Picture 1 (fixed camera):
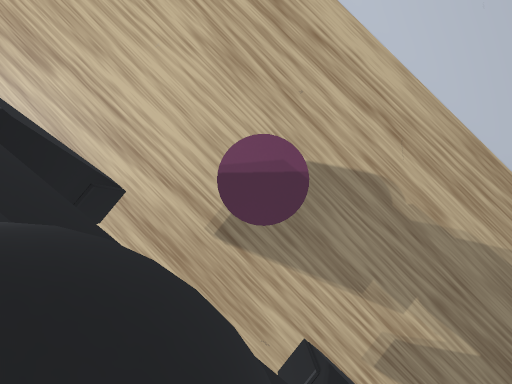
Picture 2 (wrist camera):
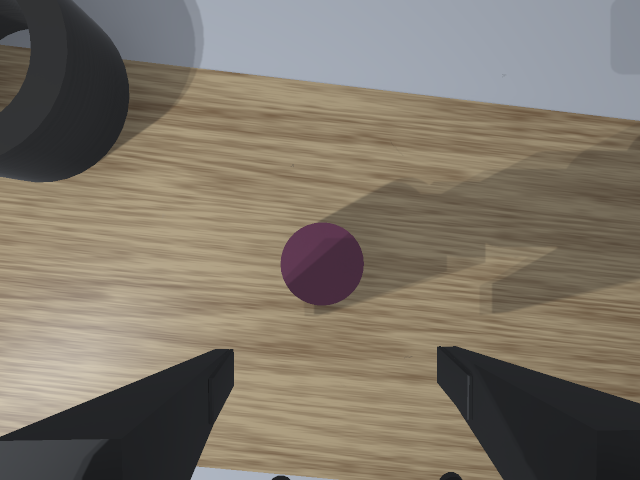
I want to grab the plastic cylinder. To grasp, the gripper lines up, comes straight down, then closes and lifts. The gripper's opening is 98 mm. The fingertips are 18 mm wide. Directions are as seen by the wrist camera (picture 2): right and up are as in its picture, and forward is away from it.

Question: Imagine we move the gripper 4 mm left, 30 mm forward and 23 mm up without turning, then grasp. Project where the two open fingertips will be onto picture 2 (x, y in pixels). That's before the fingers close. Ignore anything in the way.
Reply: (240, 306) and (410, 304)

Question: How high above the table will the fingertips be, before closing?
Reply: 15 mm

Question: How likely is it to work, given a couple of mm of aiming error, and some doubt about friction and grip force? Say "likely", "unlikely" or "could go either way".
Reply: unlikely
